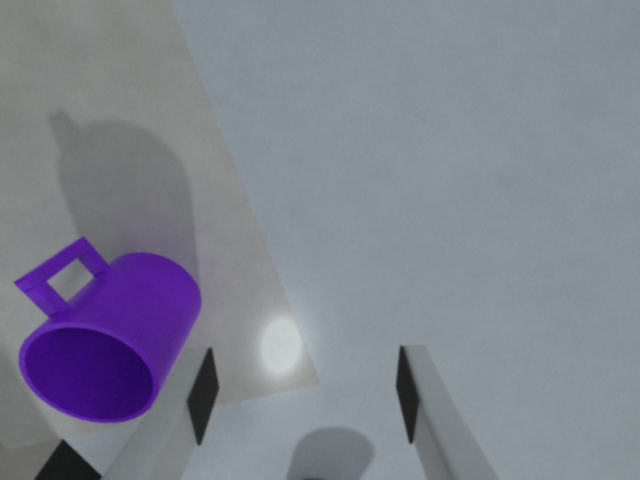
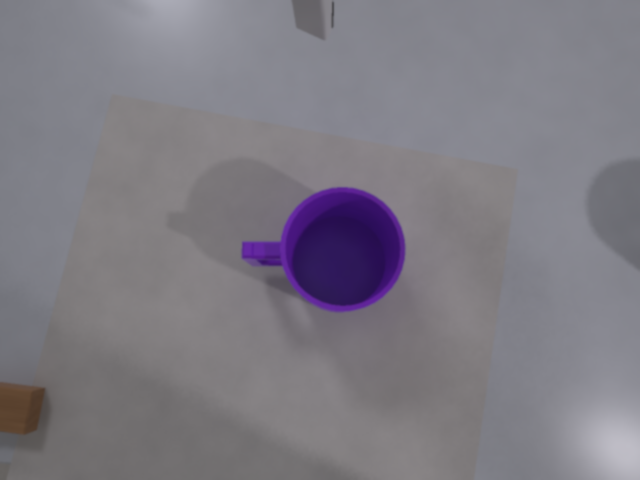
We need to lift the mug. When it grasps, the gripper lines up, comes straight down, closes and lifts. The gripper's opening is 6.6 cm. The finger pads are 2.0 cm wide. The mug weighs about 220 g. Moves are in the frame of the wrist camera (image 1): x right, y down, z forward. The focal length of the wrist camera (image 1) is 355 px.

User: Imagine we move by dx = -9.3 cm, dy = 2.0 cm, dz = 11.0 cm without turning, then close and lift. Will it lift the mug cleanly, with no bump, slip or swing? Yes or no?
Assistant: Yes

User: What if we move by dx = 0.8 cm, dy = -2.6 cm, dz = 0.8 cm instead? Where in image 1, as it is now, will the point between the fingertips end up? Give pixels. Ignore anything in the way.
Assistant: (328, 292)

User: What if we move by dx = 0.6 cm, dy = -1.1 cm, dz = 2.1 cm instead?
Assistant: (323, 322)

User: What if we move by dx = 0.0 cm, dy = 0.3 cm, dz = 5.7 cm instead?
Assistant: (310, 334)

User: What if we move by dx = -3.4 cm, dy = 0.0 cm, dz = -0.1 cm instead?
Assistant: (211, 368)
